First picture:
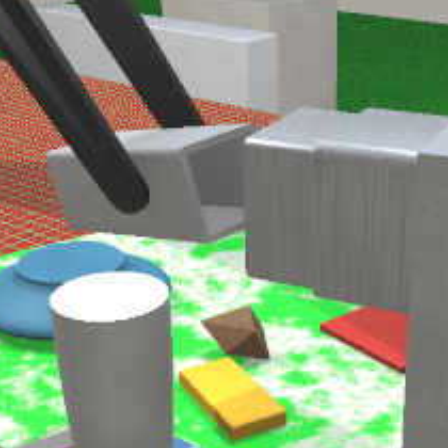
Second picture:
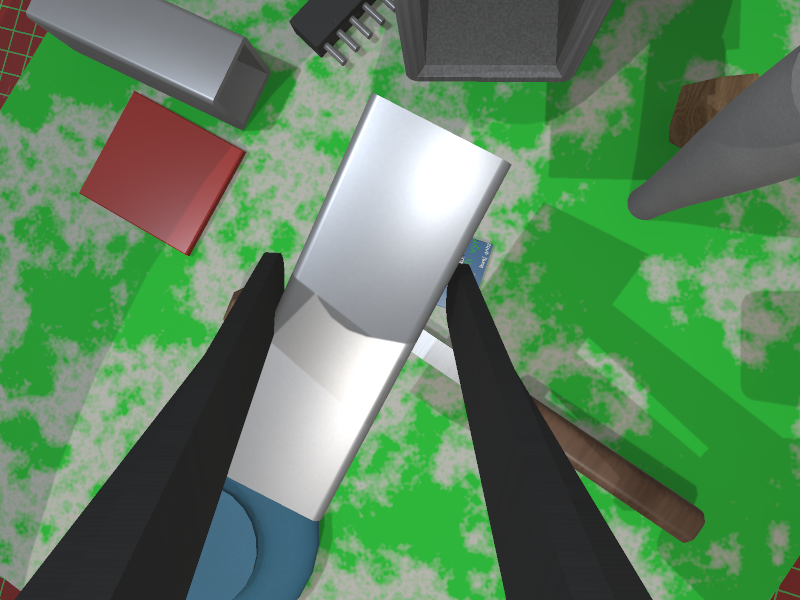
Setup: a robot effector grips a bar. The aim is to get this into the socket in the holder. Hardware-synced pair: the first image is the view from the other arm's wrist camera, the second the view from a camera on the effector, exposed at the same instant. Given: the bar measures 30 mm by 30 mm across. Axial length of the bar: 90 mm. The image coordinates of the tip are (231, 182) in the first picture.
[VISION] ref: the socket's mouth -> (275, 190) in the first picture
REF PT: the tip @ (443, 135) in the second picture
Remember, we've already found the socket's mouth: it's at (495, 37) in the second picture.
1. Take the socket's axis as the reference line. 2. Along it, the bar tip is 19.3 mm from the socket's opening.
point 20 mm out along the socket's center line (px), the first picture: (213, 181)
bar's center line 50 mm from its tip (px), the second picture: (347, 330)
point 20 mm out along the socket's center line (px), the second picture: (491, 133)
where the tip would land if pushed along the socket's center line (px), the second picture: (448, 46)
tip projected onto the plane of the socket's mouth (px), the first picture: (289, 191)
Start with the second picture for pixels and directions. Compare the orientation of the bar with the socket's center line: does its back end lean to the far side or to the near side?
far side
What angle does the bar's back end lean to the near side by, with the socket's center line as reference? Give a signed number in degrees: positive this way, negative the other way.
-15
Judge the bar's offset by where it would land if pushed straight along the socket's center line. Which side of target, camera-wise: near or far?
Far.
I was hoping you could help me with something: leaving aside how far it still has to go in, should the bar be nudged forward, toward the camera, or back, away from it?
forward
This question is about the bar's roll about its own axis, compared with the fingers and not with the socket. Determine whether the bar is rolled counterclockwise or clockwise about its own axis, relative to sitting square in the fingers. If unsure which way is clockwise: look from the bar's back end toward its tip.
counterclockwise
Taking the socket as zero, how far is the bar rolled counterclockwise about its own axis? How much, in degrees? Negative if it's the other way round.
-2
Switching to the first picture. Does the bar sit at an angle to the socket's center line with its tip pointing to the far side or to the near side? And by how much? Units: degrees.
near side, 29 deg
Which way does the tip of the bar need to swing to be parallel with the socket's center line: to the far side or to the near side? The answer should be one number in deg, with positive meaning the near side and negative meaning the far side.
-29
